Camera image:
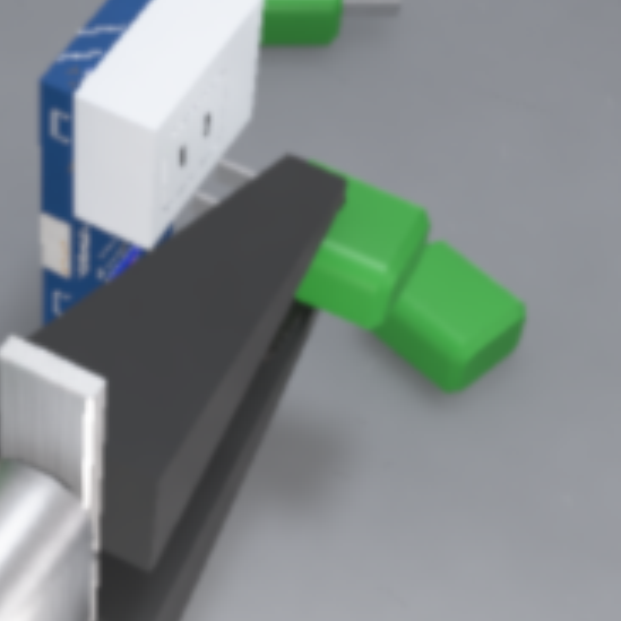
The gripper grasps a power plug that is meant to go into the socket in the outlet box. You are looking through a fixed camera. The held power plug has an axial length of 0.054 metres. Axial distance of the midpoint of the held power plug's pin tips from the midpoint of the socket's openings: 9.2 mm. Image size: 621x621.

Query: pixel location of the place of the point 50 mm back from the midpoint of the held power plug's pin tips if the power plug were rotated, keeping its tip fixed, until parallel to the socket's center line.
(389, 266)

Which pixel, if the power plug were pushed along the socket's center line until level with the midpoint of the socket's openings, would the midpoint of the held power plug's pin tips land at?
(171, 170)

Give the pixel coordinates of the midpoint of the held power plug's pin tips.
(204, 184)

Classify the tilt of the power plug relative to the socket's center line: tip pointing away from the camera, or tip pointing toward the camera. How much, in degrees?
Toward, 4 deg

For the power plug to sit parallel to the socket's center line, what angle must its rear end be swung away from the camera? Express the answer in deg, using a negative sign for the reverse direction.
-4

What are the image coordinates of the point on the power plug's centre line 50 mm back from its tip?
(391, 267)

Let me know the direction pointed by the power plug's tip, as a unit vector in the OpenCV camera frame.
[-0.89, -0.43, 0.17]

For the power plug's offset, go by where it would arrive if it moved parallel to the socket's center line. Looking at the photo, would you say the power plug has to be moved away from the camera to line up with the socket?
Yes

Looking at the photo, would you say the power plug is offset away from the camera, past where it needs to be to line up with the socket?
No

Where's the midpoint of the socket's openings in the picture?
(194, 140)

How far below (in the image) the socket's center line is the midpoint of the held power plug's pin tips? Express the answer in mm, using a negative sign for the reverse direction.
+8.8
